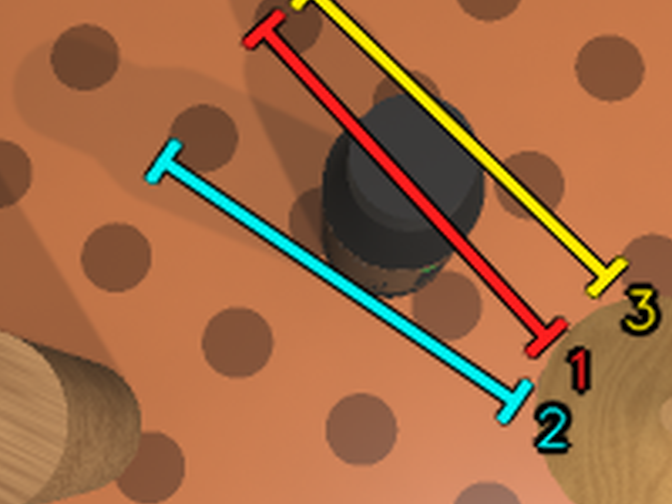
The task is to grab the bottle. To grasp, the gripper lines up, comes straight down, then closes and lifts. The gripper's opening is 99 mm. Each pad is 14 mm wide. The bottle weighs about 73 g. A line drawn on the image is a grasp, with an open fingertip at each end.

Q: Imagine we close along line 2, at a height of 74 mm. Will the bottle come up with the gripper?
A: No
